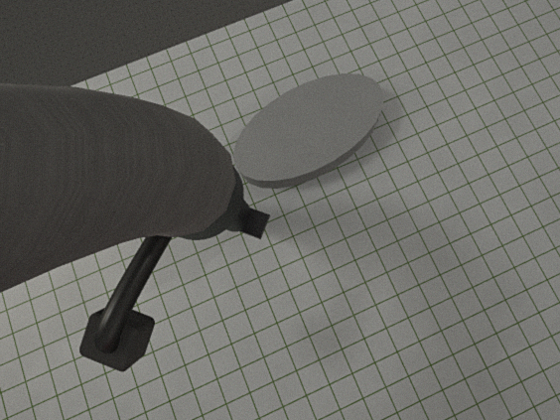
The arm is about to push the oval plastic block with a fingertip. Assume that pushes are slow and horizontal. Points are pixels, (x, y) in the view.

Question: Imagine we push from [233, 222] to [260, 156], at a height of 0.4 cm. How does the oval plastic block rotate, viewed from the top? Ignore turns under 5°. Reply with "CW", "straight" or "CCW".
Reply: CW
